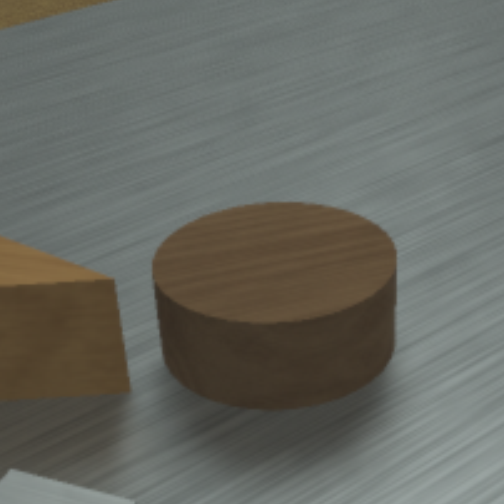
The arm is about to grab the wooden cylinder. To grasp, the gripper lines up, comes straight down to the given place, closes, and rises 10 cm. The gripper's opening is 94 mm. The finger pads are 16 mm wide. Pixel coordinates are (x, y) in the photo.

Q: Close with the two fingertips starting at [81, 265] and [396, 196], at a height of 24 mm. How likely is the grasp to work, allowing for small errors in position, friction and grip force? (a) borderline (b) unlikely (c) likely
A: a
